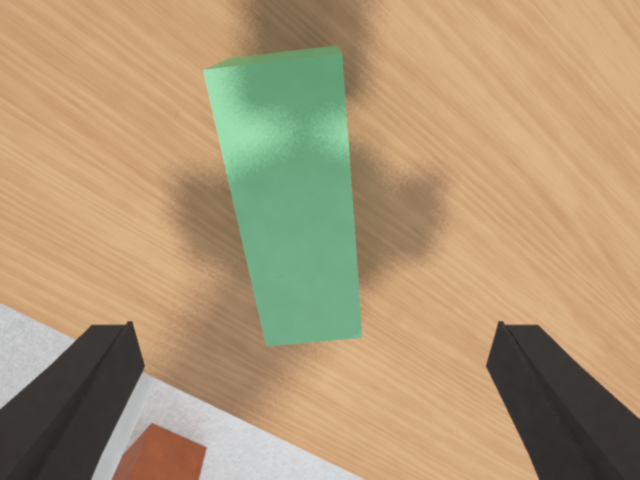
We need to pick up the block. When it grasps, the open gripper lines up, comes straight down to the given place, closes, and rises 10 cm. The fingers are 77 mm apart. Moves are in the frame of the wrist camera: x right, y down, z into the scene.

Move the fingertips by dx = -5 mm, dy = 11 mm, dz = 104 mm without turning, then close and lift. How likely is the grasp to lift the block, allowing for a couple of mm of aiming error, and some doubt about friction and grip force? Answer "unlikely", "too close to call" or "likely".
likely

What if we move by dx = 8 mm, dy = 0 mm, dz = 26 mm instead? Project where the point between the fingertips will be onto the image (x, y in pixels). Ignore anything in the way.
[346, 320]

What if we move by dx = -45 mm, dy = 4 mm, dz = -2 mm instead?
[106, 364]

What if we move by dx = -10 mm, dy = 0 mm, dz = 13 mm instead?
[276, 330]

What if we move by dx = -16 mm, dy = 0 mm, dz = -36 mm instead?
[190, 414]

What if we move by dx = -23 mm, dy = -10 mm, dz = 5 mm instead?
[218, 296]

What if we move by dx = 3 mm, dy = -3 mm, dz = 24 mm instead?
[325, 310]
